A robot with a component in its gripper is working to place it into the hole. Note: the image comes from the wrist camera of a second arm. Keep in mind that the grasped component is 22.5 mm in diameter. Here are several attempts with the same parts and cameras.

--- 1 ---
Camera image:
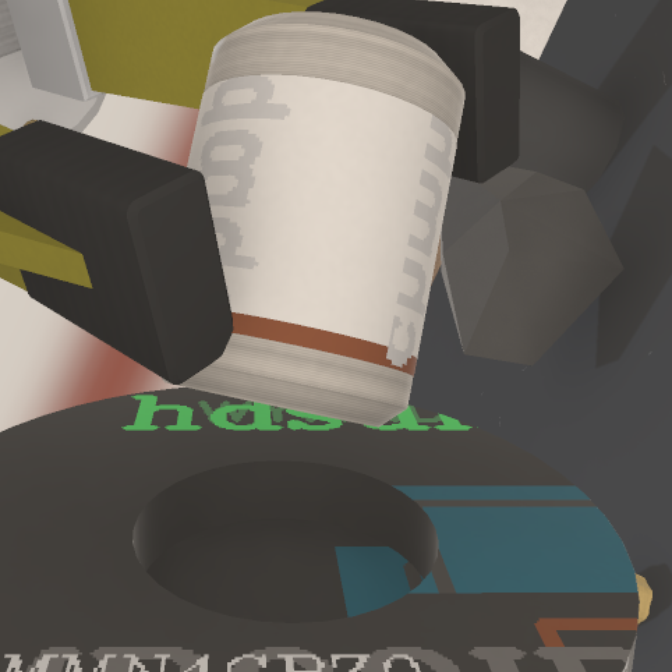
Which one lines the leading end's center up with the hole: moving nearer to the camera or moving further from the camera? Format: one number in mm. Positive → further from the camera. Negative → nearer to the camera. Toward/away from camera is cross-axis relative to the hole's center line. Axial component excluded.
-1.6
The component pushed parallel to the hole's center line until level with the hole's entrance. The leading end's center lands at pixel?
(269, 518)
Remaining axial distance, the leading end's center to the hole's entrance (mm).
10.8 mm

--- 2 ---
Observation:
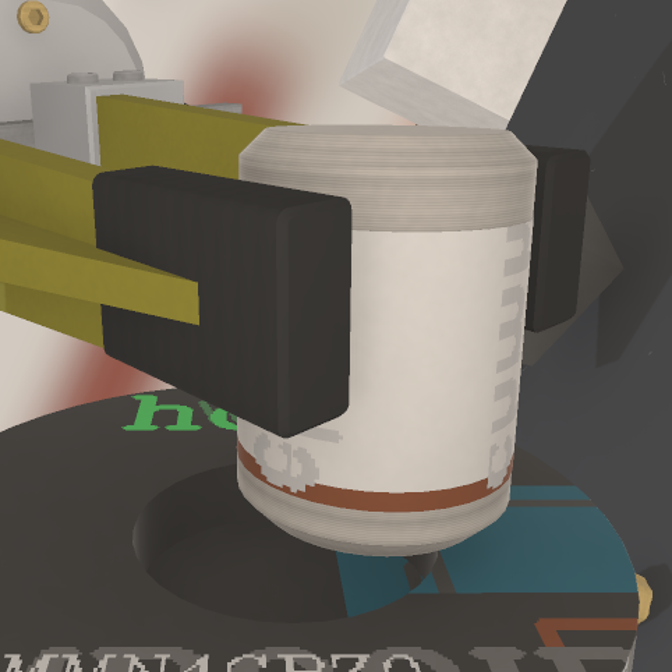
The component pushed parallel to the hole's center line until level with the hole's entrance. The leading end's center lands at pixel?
(368, 532)
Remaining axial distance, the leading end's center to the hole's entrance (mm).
3.1 mm

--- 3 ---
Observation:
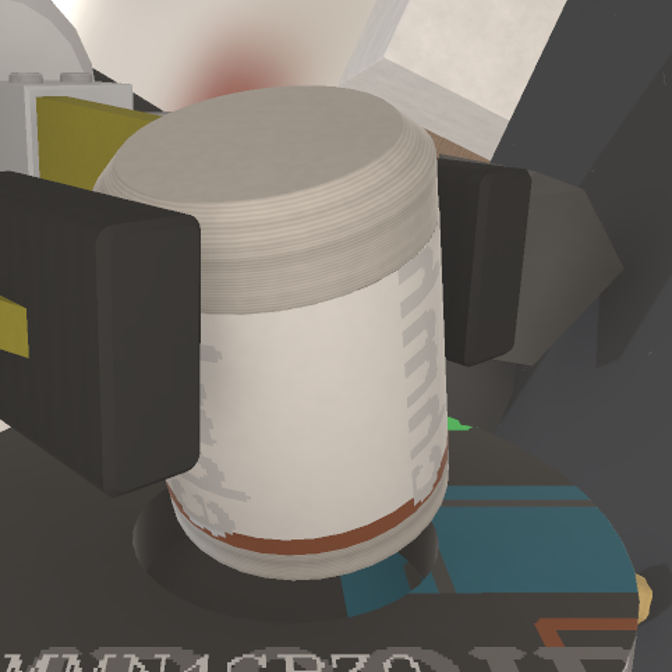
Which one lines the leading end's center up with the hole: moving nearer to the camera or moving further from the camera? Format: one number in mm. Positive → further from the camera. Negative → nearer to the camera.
1.9
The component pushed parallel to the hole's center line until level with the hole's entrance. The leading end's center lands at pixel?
(308, 541)
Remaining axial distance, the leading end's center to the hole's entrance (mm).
5.1 mm

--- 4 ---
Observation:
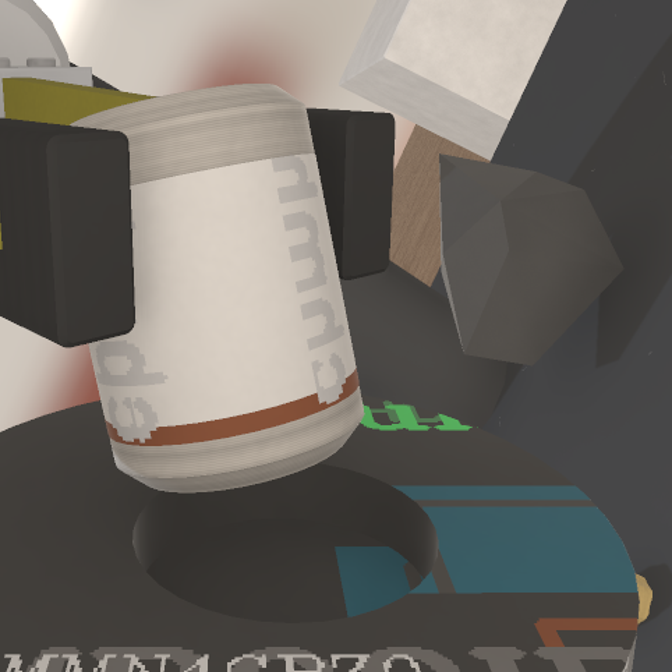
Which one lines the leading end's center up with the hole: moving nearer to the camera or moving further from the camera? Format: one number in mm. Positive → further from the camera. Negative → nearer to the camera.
-4.0
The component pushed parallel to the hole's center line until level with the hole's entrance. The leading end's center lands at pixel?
(244, 504)
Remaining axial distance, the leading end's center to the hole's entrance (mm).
5.0 mm

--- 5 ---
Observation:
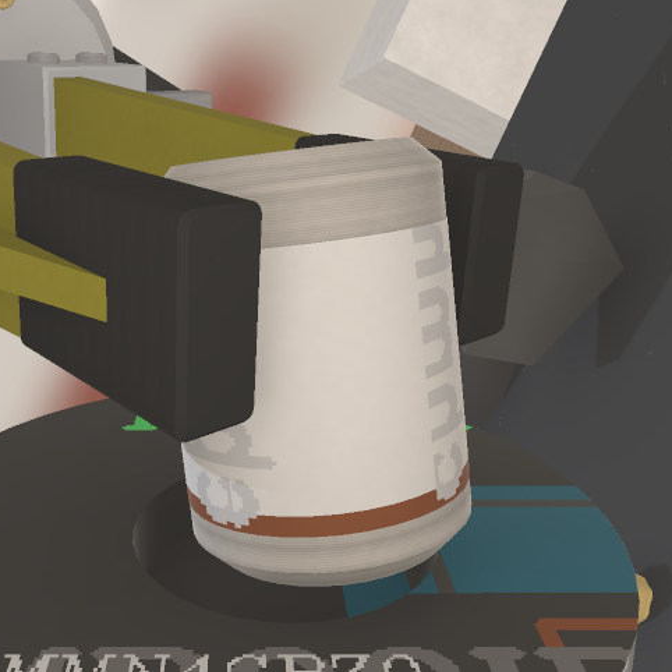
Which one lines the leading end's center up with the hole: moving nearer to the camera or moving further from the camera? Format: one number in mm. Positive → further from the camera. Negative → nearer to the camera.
3.3
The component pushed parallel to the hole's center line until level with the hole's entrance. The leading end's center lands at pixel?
(331, 551)
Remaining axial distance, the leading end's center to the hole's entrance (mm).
1.8 mm

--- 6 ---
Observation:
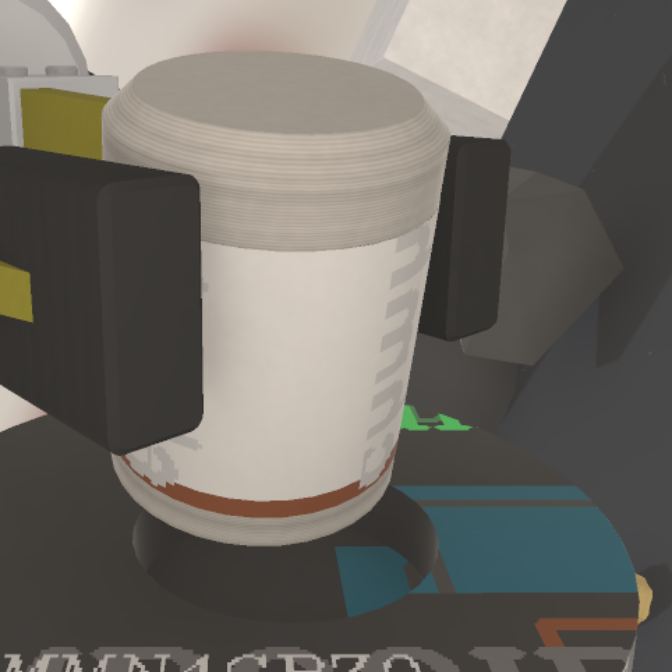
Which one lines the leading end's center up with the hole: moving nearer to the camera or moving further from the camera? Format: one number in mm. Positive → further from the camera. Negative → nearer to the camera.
2.6
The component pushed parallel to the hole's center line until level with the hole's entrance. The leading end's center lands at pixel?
(250, 544)
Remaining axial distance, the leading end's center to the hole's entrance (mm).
7.5 mm

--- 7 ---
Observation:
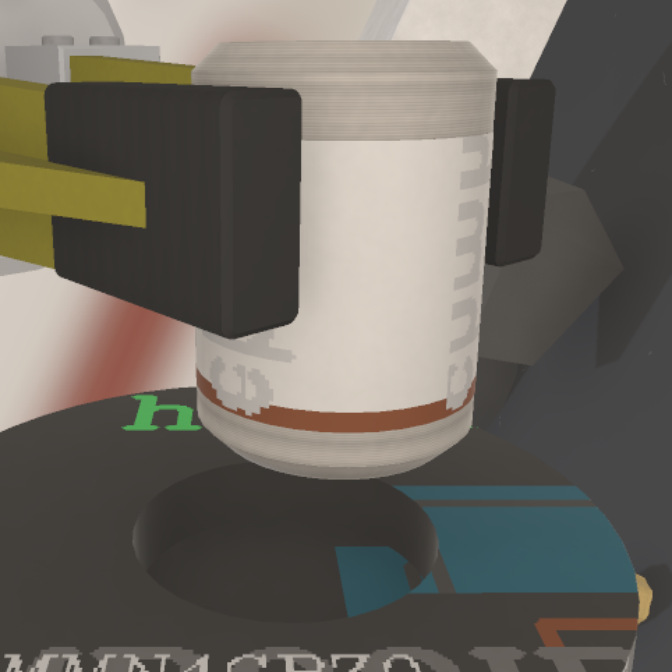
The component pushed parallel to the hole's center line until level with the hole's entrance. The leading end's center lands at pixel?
(329, 528)
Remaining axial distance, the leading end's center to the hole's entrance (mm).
9.4 mm

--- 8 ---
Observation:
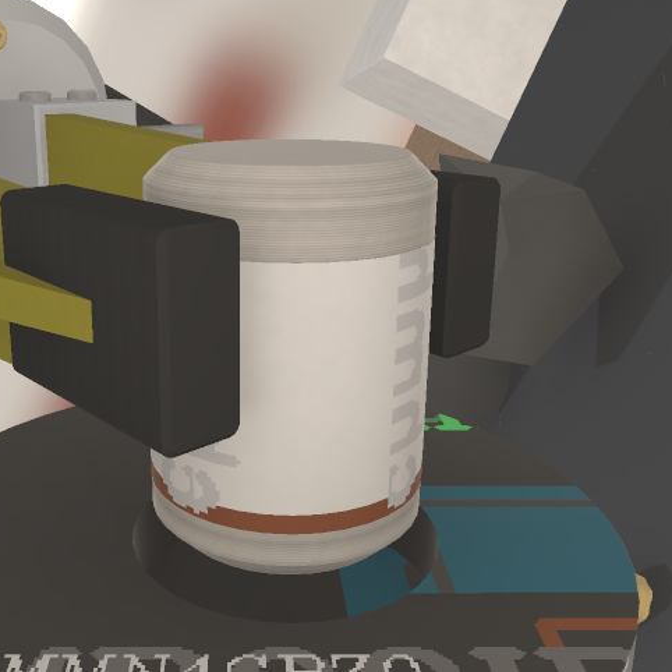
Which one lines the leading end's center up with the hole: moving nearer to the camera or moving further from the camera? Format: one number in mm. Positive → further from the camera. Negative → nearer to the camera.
0.0
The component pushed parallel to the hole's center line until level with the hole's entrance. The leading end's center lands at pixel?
(284, 528)
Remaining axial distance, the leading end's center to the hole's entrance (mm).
1.5 mm
